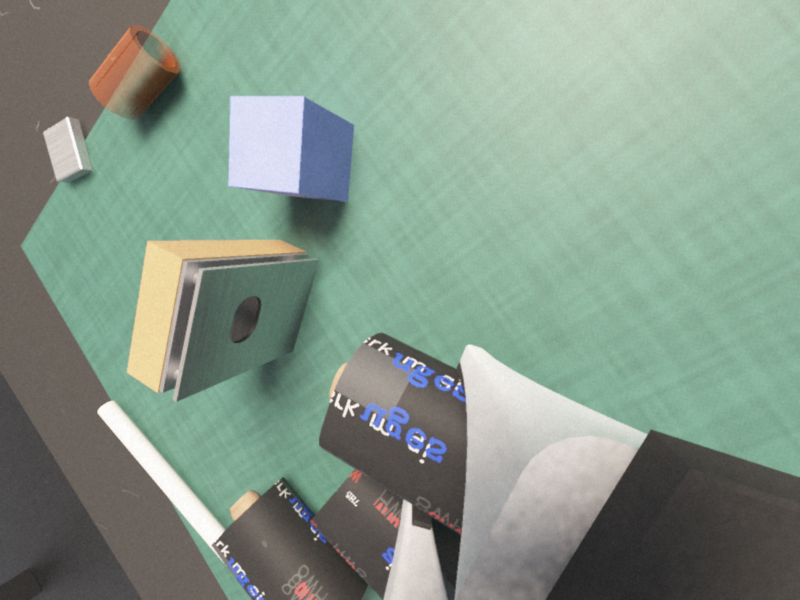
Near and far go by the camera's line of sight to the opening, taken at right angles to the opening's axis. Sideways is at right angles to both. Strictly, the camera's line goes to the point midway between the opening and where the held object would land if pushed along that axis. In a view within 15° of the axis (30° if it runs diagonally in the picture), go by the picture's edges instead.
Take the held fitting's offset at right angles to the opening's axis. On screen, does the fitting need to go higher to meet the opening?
Yes
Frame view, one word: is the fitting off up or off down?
down
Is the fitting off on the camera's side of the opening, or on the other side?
the other side
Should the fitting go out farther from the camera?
No
